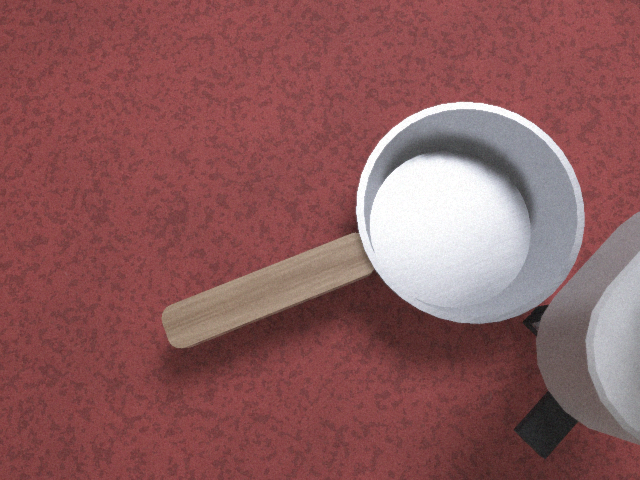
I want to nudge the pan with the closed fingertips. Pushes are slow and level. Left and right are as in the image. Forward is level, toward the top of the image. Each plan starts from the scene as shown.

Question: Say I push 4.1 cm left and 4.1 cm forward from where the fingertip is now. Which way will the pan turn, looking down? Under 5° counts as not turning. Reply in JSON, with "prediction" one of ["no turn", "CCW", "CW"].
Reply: {"prediction": "no turn"}

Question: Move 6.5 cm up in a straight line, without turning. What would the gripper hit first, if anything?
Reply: Nothing

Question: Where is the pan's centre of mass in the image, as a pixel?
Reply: [441, 227]

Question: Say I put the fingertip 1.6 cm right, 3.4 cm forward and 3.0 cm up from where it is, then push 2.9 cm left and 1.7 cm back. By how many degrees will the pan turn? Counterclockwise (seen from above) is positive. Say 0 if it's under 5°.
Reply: -21

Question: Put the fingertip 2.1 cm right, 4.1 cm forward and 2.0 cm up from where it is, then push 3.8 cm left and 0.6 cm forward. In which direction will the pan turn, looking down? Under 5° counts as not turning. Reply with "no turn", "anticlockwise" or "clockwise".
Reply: no turn

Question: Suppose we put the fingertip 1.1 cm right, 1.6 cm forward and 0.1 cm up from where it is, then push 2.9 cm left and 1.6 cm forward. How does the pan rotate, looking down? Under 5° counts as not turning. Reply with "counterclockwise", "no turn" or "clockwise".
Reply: no turn

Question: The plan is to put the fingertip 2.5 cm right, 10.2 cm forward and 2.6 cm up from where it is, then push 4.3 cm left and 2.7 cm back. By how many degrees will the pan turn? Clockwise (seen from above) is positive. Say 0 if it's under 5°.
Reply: 0
